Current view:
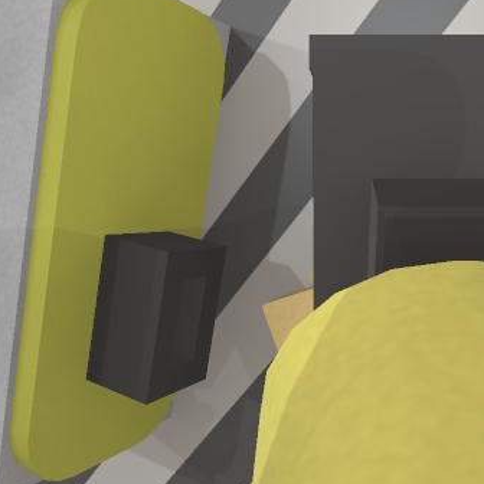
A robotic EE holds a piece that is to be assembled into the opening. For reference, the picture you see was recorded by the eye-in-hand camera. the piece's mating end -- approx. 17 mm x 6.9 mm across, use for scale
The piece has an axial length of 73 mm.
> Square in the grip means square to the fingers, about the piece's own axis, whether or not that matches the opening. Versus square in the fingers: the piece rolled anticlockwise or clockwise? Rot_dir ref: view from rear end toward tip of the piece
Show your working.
Across its tip, its midline runs from (270, 303) to (297, 377)
Square in the fingers, that would run from (264, 308) to (301, 371)
So it's rolled about 19° clockwise
=> clockwise
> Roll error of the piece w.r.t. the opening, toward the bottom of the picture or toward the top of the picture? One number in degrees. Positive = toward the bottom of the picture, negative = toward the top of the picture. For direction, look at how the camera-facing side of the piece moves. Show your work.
Across its tip, its midline runs from (270, 303) to (297, 377)
Matched to the opening, that would run from (272, 302) to (295, 378)
So it's rolled about 6° toward the bottom of the picture
=> +6
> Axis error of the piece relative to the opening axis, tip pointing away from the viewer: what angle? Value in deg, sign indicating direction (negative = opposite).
+13
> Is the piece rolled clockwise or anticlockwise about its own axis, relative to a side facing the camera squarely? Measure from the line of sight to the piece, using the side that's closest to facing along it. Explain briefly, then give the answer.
Across its tip, its midline runs from (270, 303) to (297, 377)
Square to the camera, that would run from (273, 302) to (294, 379)
So it's rolled about 9° anticlockwise
=> anticlockwise
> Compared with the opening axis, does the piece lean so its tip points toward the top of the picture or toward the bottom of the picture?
down
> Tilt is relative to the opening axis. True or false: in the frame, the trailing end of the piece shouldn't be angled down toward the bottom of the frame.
False
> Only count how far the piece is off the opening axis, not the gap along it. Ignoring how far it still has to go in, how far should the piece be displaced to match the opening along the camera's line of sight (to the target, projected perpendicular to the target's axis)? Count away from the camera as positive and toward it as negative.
-14.4 mm
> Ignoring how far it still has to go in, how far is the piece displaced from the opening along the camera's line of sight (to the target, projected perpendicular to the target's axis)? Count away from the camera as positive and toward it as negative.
+14.4 mm
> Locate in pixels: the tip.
(283, 340)
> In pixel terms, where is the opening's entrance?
(188, 321)
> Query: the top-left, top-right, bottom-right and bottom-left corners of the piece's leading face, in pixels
(261, 307), (277, 299), (304, 371), (289, 383)
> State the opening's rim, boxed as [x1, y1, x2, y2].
[170, 275, 206, 368]
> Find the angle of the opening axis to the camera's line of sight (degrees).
57°
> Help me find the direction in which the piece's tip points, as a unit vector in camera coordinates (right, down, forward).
[-0.84, 0.31, 0.45]
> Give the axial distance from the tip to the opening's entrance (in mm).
13.6 mm
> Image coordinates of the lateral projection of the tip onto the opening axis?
(248, 341)
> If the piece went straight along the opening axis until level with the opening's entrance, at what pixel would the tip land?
(228, 322)
